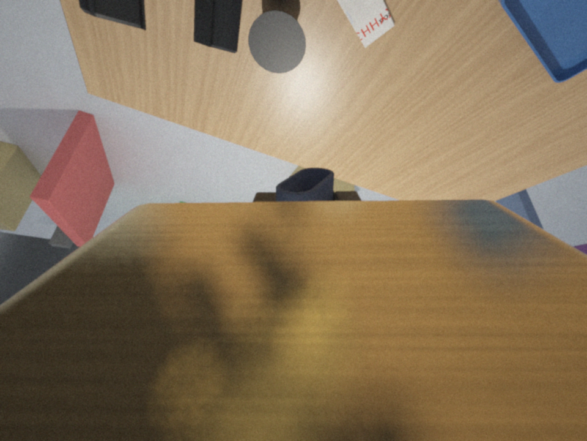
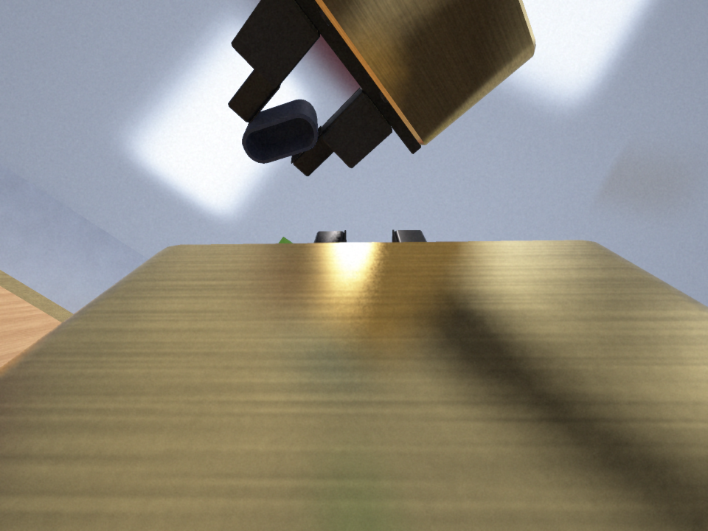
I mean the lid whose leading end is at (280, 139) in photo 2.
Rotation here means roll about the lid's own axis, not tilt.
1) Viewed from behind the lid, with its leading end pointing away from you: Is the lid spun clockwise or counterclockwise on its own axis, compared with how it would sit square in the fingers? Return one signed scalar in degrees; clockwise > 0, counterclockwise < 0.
-27
